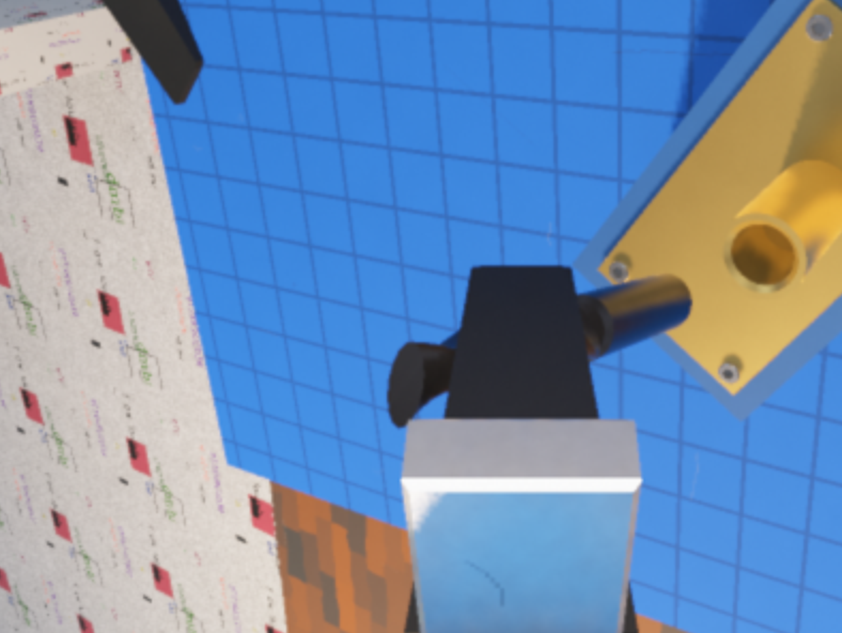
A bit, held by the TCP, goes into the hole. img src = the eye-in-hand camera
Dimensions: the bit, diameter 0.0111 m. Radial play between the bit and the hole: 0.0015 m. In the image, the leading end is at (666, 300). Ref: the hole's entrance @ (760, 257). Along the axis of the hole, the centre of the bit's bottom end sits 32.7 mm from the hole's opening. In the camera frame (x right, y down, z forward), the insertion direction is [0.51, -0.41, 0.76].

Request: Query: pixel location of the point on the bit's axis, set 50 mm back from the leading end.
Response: (550, 338)

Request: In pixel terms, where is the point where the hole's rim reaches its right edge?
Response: (792, 264)

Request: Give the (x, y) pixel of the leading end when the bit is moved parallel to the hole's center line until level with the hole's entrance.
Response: (726, 242)

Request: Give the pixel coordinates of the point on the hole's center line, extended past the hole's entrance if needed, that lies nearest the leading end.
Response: (703, 318)

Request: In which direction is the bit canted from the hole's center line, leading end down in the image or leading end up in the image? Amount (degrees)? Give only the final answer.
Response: down, 17°

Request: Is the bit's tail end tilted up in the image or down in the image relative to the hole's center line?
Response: up

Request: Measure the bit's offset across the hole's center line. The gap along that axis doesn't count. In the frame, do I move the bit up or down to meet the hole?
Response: down
